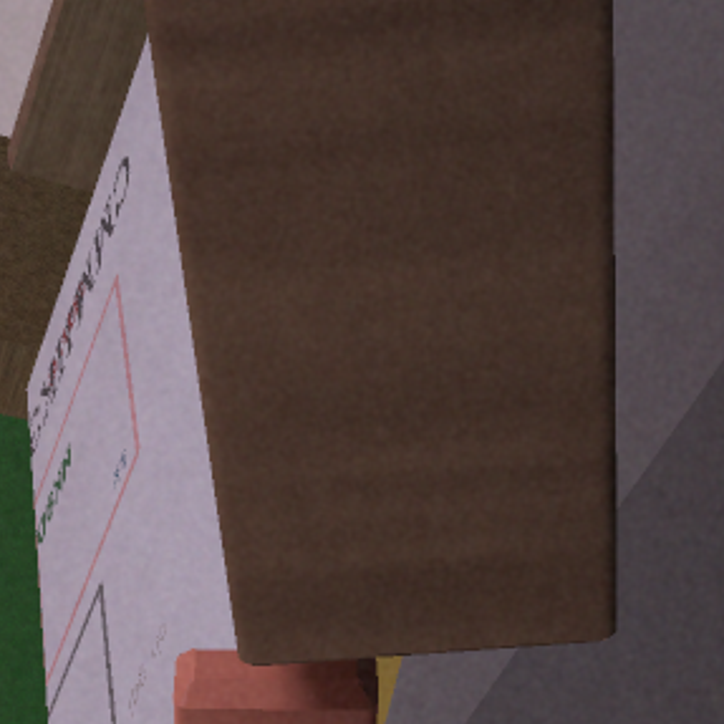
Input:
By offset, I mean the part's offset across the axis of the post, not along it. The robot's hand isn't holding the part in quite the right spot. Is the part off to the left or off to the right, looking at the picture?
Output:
It's off to the right.
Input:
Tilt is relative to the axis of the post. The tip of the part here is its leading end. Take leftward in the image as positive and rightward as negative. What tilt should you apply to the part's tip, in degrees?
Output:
7°
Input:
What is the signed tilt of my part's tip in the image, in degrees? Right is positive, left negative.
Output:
7°
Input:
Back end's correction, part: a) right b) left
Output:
a
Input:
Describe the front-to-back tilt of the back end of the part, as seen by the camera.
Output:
Leaning away from the camera
